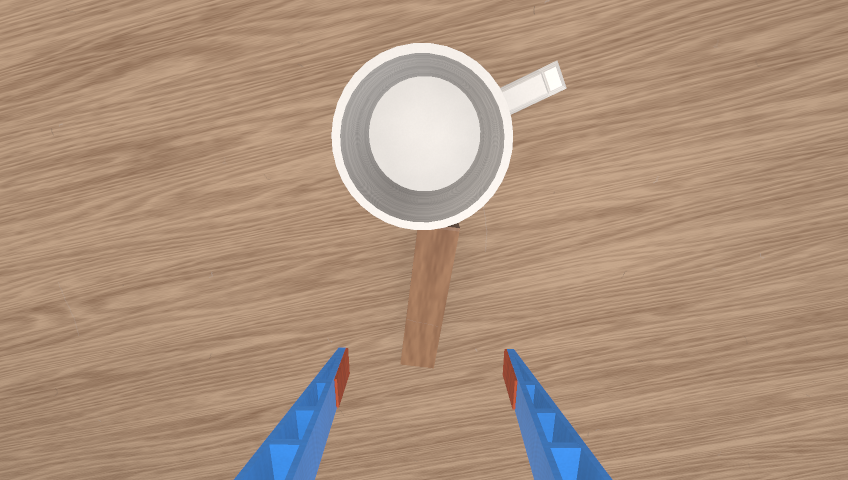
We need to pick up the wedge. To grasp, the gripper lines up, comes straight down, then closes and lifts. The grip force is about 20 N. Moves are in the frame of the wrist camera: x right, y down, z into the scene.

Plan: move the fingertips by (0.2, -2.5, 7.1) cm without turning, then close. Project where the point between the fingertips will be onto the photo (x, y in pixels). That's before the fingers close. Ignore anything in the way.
(429, 284)

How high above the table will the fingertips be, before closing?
2.6 cm

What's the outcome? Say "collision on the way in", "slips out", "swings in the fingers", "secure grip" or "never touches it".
never touches it

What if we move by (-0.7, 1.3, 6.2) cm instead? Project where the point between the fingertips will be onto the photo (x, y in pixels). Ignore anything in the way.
(412, 350)

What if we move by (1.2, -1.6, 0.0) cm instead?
(453, 324)

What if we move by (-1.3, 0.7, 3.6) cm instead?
(400, 353)

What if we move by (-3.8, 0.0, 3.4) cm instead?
(351, 340)

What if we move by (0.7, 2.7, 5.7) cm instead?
(437, 376)

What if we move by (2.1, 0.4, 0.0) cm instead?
(474, 370)
